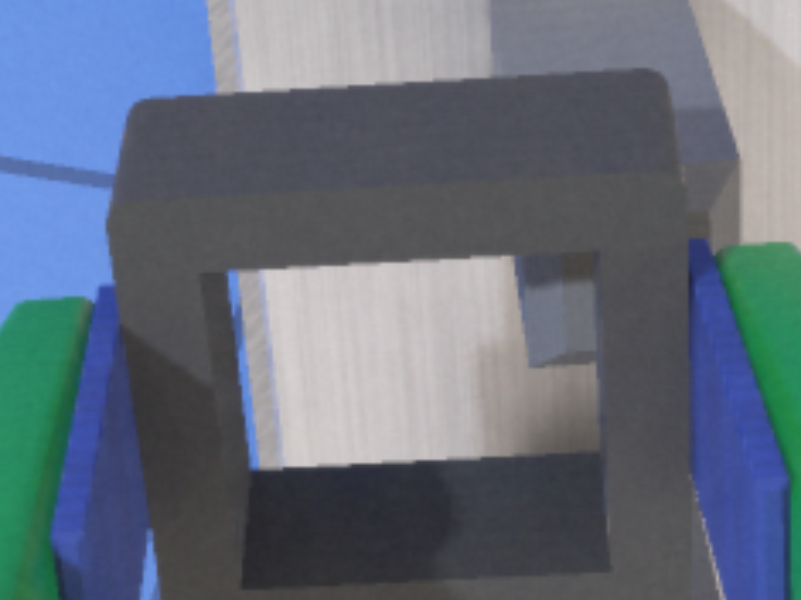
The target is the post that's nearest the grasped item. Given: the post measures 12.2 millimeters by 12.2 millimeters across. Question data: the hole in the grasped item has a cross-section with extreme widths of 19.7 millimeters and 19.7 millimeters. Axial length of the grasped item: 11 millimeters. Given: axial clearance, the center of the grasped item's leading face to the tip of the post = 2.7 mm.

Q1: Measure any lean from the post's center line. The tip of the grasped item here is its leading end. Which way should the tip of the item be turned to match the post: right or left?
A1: Left

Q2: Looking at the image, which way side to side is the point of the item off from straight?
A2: Right

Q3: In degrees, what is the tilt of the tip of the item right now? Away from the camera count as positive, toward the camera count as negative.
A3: -3°

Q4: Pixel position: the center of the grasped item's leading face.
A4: (413, 312)

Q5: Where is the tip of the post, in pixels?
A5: (636, 282)

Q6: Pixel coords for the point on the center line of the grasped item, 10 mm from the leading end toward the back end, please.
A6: (412, 415)

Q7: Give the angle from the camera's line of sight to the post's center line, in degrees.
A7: 29 deg

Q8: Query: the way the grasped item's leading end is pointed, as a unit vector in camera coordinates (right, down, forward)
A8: [0.02, -0.55, 0.84]

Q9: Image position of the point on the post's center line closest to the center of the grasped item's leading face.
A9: (641, 306)
